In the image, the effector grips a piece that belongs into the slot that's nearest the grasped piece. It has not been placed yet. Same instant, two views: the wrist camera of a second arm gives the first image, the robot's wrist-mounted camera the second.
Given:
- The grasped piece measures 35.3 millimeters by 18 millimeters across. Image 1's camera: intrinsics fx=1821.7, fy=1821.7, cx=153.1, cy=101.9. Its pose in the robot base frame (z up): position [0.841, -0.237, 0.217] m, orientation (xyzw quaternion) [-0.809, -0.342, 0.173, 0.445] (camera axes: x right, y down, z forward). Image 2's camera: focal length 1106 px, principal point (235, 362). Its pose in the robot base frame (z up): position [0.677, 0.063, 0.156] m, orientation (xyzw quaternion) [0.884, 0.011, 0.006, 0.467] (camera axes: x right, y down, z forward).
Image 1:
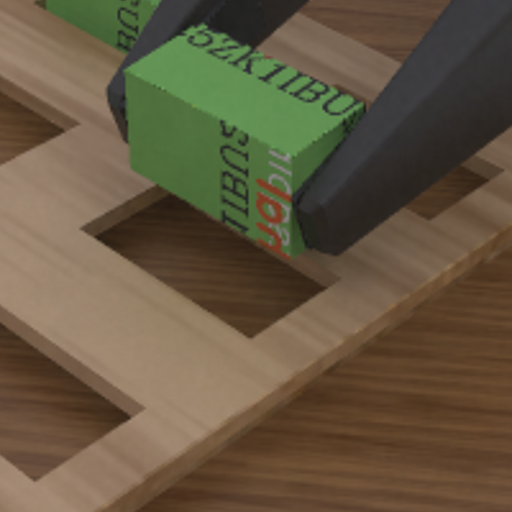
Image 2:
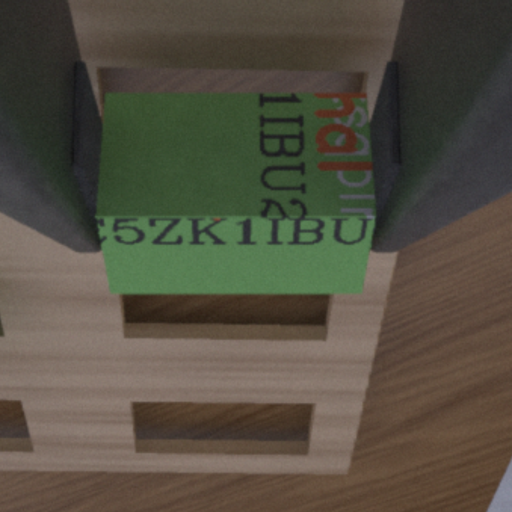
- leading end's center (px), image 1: (244, 187)
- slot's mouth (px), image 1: (208, 252)
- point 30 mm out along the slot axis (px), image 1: (215, 101)
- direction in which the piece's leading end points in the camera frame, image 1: [0.04, 0.80, 0.59]
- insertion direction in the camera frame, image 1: [-0.02, 0.84, 0.54]
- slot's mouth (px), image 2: (231, 126)
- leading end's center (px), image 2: (236, 136)
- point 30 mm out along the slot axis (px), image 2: (231, 280)
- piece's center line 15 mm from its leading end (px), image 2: (236, 222)
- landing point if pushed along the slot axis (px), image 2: (236, 88)
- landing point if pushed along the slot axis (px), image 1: (241, 235)

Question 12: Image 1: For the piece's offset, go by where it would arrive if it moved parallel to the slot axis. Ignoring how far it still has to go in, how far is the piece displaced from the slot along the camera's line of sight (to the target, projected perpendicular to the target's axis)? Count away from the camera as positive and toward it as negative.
+5.3 mm

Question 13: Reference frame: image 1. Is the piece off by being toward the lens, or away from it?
Away from the lens, 5.3 mm.

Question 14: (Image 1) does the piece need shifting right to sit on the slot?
no

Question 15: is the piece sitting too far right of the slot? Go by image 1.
yes

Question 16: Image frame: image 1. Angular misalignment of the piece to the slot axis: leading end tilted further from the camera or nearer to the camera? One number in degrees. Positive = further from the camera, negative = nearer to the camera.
4

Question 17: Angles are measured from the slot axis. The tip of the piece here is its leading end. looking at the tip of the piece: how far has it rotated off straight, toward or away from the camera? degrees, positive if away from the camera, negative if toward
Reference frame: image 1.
+4°
